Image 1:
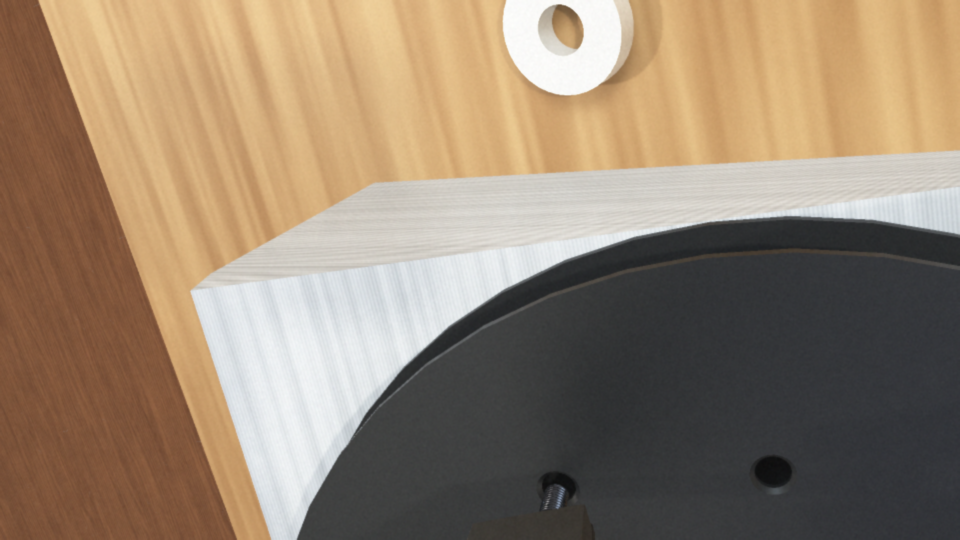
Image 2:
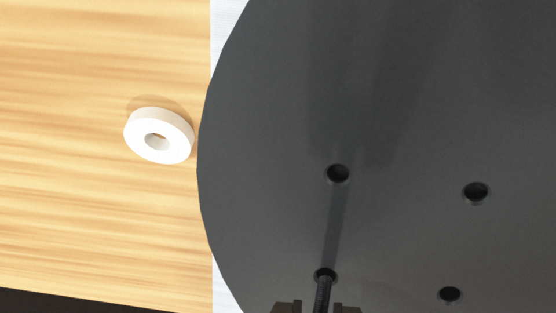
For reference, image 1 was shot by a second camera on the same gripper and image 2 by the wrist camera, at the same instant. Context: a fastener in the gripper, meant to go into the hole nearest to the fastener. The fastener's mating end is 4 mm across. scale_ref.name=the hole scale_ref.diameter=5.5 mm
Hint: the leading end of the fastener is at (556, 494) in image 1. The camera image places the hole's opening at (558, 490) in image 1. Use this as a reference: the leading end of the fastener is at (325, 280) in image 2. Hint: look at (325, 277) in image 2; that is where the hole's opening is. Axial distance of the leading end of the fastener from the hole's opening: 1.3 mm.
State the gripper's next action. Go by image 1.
It's lined up and straight, so push it straight in.
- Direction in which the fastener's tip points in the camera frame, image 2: [0.17, -0.51, 0.84]
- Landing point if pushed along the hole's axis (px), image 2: (325, 277)
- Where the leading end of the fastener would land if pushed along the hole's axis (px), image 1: (558, 490)
